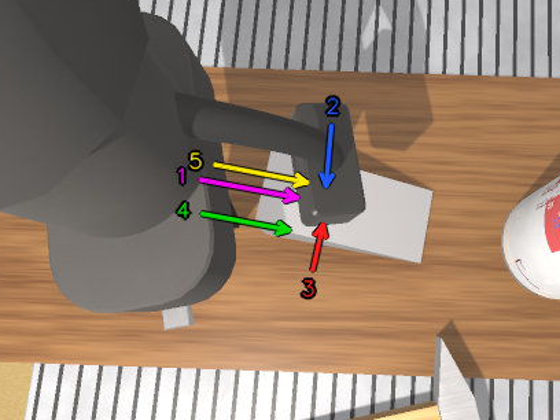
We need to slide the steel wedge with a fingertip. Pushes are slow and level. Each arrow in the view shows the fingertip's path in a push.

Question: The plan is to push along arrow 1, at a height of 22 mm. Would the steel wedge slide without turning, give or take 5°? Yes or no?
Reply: Yes

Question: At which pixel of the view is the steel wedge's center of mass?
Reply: (326, 204)

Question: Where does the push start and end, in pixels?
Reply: From (201, 179) to (296, 197)
